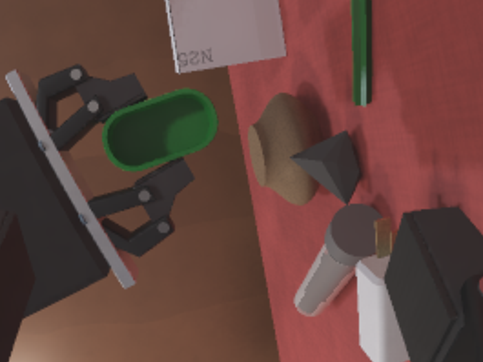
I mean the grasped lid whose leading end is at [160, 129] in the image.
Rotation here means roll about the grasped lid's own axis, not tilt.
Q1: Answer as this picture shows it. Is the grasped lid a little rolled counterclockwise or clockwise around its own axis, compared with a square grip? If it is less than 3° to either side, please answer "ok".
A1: Clockwise
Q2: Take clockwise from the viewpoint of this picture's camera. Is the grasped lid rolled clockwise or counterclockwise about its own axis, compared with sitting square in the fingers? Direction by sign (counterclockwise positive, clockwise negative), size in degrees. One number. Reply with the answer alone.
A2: -11
